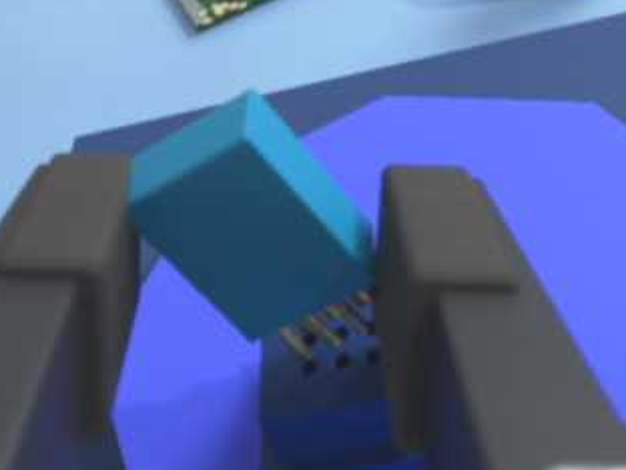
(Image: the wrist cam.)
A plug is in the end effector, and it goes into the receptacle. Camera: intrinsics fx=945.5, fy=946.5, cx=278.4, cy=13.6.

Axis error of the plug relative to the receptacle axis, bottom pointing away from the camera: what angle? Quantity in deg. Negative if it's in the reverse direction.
-7.6

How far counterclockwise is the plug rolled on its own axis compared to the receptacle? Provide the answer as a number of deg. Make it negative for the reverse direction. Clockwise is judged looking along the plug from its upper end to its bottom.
0.0

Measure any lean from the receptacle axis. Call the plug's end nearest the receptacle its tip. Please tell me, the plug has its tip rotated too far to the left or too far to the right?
Too far to the right.

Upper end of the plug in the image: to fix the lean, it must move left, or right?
right

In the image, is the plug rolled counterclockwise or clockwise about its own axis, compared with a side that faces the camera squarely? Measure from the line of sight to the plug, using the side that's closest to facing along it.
Clockwise
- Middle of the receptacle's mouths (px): [356, 343]
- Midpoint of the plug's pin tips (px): [349, 322]
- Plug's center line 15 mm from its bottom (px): [263, 231]
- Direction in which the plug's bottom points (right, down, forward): [0.58, 0.72, 0.38]
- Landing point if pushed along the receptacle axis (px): [356, 343]
